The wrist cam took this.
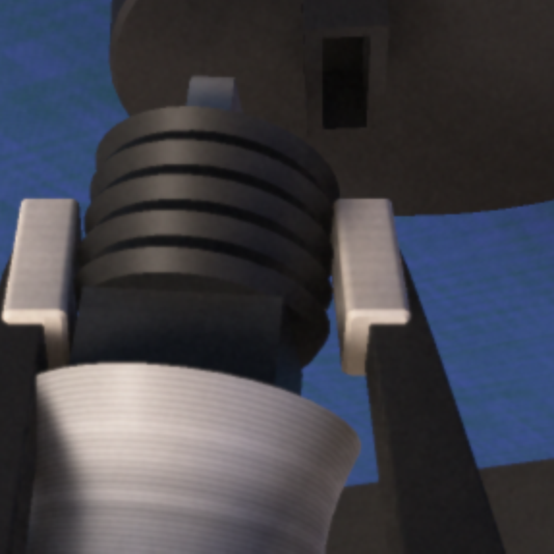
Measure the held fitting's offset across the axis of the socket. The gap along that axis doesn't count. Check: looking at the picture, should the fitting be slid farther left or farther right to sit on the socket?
Farther right
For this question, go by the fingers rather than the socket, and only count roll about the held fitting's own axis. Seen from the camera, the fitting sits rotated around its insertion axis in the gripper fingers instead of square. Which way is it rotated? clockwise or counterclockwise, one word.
counterclockwise
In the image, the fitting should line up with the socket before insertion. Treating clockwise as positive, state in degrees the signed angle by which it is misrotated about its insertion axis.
-4°
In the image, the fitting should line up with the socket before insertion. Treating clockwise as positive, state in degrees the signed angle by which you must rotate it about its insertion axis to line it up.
+4°
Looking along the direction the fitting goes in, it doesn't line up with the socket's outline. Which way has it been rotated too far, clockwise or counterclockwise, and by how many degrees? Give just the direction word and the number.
counterclockwise 4
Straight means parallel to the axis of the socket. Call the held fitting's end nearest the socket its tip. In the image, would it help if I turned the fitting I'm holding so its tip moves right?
No
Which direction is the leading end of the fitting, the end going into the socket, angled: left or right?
right
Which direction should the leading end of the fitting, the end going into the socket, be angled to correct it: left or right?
left
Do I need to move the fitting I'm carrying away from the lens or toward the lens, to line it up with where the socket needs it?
I need to move it toward the lens.
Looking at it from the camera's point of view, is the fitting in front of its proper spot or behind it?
behind
